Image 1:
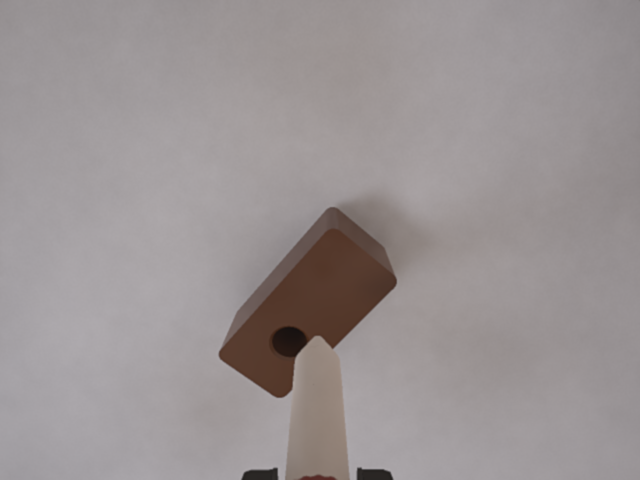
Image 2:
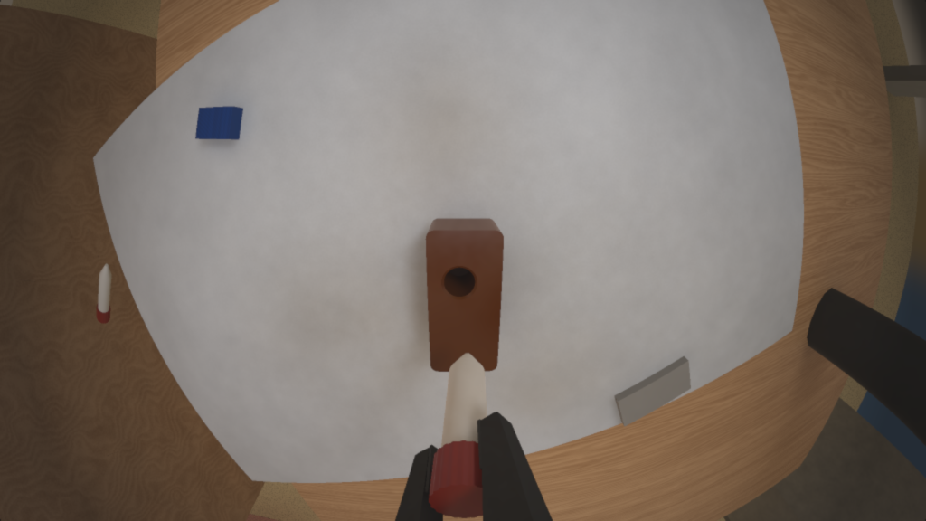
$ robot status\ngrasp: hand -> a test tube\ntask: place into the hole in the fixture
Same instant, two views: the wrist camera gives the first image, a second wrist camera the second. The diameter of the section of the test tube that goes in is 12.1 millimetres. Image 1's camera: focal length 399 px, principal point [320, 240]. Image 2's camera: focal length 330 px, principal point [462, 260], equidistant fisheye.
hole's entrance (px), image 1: [289, 343]
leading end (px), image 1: [317, 340]
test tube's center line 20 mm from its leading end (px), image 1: [317, 388]
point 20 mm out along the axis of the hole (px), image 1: [283, 380]
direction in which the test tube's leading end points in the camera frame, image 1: [0.00, -0.35, 0.93]
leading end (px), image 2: [467, 356]
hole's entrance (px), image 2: [459, 283]
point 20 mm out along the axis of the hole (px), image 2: [459, 303]
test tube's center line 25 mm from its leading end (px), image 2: [466, 399]
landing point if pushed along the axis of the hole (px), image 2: [465, 326]
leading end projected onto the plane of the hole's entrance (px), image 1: [319, 301]
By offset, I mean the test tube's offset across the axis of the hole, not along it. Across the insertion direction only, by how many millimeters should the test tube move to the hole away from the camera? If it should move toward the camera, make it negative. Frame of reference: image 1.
+18.1 mm
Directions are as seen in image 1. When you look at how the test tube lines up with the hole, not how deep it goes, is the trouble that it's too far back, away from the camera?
No
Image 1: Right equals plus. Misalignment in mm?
8.9 mm
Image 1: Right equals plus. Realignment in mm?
-8.9 mm
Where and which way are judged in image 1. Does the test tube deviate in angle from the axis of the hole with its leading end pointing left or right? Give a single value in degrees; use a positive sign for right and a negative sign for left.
-2
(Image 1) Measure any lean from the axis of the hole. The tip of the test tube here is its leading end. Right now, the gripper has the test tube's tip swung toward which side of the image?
Left
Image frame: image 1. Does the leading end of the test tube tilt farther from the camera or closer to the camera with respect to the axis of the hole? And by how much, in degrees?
2° closer
